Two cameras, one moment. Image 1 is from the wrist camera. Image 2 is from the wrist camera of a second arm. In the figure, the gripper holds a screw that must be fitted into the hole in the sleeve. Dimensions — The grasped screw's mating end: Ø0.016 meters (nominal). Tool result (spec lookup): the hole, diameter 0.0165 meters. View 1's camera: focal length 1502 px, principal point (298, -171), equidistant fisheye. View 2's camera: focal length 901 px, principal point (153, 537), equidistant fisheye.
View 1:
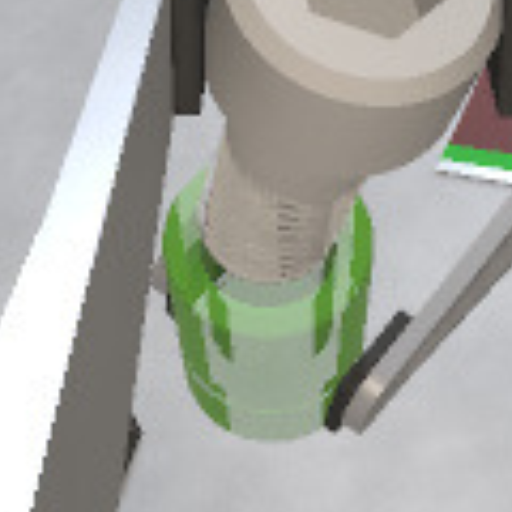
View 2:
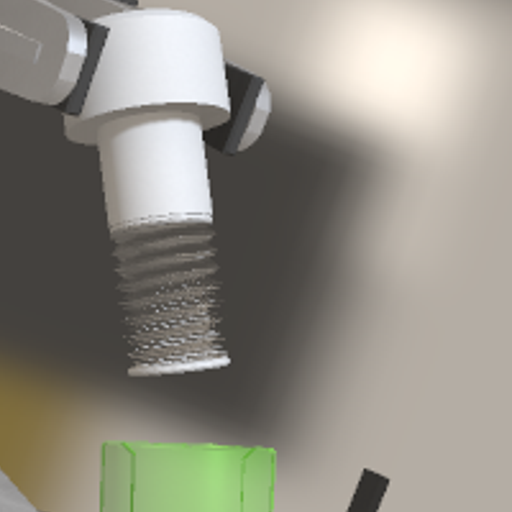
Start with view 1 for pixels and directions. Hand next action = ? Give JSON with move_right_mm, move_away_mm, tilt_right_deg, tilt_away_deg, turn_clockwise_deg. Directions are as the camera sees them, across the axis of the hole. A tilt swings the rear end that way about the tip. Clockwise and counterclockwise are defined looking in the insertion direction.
{"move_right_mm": 0.3, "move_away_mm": 3.0, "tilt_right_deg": -11, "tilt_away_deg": 1, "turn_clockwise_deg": 0}
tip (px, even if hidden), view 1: (265, 223)
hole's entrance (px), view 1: (268, 239)
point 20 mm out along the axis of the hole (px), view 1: (265, 163)
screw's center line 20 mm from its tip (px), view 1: (297, 143)
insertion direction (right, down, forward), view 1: [0.00, 0.65, 0.76]
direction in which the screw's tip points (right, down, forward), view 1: [-0.19, 0.62, 0.76]
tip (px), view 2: (179, 370)
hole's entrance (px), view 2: (188, 444)
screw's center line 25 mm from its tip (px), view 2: (158, 206)
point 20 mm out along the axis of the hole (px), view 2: (193, 309)
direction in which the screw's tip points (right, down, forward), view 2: [0.12, 0.97, 0.21]
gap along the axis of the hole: 11.0 mm
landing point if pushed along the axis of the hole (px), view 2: (176, 444)
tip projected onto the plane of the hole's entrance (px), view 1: (266, 262)

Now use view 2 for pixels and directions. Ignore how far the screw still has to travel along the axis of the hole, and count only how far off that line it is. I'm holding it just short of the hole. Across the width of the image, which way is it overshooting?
To the left.
